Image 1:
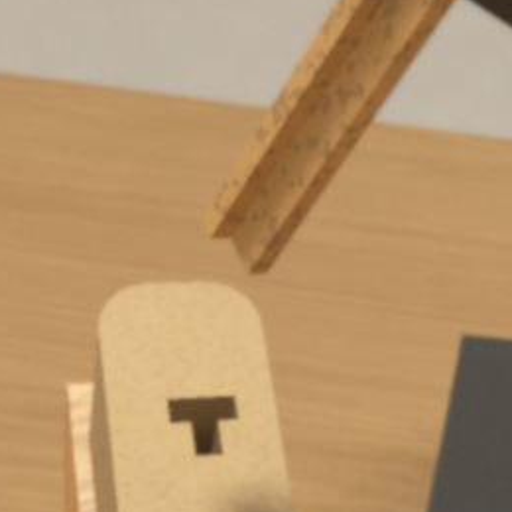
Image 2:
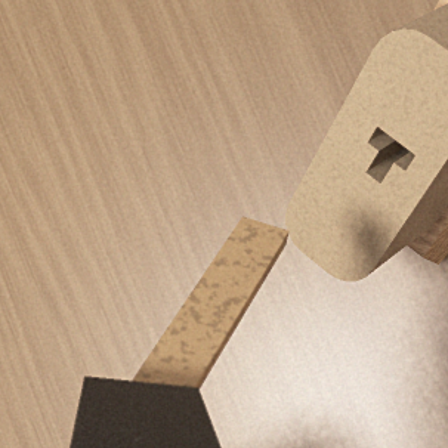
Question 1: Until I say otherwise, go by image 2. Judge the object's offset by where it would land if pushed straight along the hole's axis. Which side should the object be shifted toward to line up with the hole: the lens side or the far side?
the lens side

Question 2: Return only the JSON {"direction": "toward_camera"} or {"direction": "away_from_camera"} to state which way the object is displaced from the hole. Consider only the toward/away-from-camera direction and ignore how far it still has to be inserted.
{"direction": "away_from_camera"}

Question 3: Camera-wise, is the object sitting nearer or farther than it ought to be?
farther

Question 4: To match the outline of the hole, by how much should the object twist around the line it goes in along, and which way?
Clockwise, 14°.

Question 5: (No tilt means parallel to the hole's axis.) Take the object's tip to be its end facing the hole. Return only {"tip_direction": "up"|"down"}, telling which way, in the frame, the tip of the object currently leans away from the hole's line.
{"tip_direction": "up"}

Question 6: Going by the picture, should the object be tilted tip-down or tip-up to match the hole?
tip-down

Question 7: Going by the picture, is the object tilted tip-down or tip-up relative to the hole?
tip-up

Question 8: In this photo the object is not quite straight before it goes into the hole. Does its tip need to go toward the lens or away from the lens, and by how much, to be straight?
Toward the lens, 7°
